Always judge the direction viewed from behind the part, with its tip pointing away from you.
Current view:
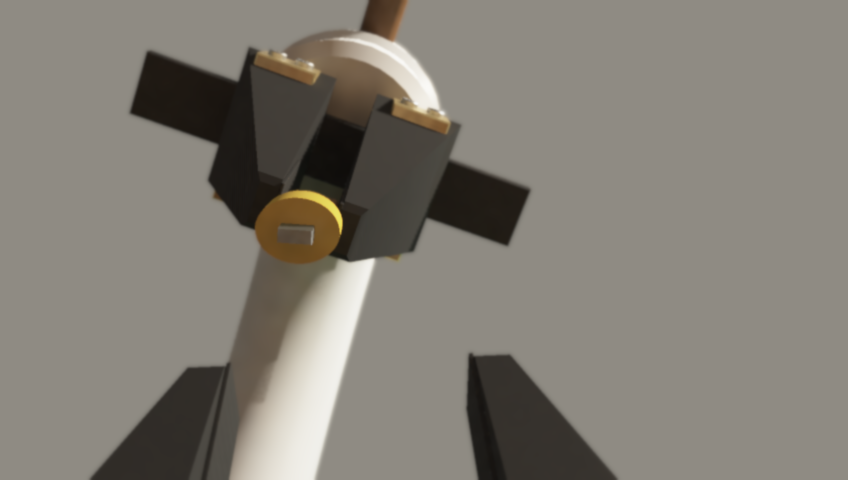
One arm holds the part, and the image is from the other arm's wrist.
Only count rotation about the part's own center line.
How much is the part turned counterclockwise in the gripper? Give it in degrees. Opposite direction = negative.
-15
